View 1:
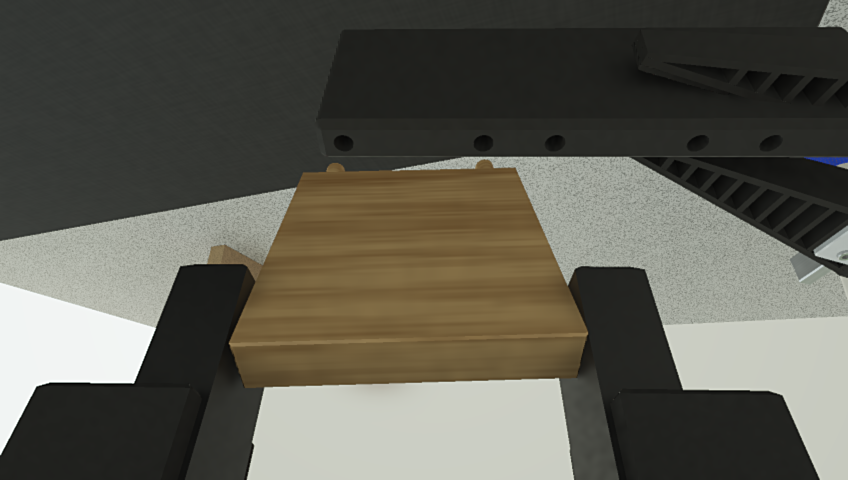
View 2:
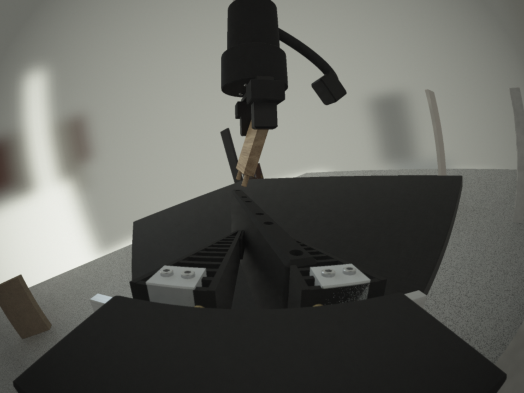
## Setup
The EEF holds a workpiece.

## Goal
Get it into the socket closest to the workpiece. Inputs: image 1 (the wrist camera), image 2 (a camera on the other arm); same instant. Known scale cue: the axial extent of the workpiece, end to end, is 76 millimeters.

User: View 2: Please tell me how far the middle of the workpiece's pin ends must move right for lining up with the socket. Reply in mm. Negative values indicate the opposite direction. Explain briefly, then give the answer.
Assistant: Tip at x=240, y=182, socket at x=240, y=193
Gap along the axis ≈ 11.9 mm
Pushed straight in, it lands at x=240, y=193
Its miss has a component of 0.2 px left
Scale that way ≈ 0.9 px/mm
Offset = 0.2 / 0.9 = 0.2 mm
Final answer: 0.2

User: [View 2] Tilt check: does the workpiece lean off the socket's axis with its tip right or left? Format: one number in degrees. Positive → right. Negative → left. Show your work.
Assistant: Tip at x=240, y=182
50 mm back along its center line: x=254, y=139
If it were straight, that would be at x=241, y=137
The difference has a component of 12.6 px right
At about 0.92 px/mm, that's 12.6 / 0.92 = 13.7 mm
Its back end leans asin(13.7 / 50) = 16° that way, so its tip points left
Final answer: -16

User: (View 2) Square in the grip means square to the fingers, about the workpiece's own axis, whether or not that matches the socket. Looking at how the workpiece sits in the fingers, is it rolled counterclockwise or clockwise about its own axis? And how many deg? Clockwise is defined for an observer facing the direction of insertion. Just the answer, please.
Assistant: 0°
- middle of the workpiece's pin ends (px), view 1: x=410, y=168
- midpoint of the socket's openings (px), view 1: x=413, y=143
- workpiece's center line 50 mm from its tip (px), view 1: x=410, y=268
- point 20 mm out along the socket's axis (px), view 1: x=411, y=186
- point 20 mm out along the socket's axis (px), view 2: x=240, y=175
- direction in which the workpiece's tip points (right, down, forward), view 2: [-0.30, 0.94, 0.15]
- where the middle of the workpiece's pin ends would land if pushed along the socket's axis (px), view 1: x=411, y=143

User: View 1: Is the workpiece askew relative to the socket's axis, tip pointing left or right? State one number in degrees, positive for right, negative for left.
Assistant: -1

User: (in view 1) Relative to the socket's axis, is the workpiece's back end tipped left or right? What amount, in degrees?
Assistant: right, 1°
